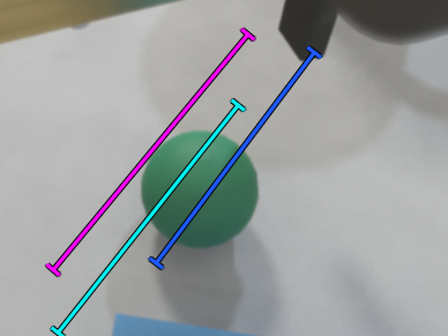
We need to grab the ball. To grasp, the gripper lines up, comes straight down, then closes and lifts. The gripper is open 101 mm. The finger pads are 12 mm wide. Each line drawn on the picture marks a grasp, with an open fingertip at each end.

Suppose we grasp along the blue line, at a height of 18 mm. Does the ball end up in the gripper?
Yes
